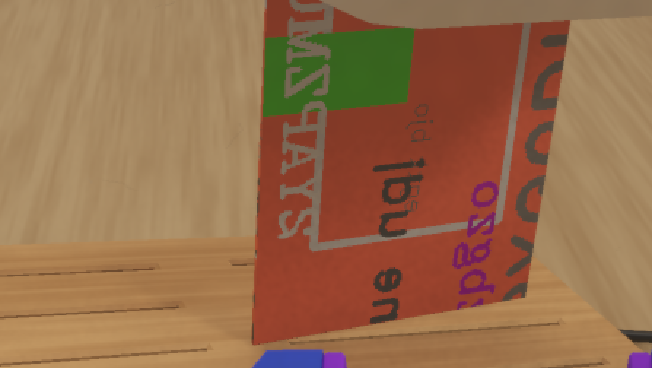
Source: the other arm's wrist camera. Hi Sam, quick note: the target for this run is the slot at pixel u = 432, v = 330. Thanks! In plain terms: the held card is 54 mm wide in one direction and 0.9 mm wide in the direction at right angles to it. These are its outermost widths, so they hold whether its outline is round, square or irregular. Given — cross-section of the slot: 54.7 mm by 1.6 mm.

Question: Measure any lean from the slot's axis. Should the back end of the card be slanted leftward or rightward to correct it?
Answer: It should be slanted rightward.
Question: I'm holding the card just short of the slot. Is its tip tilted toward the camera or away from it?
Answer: Away from the camera.
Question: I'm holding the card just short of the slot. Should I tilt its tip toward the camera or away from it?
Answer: Toward the camera.
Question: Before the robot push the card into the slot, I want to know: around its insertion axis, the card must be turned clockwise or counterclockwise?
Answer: Clockwise
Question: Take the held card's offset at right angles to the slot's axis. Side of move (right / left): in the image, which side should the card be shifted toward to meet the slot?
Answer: Right
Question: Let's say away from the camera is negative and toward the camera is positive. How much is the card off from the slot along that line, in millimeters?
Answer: +3 mm
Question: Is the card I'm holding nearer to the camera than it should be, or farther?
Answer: It's nearer than it should be.
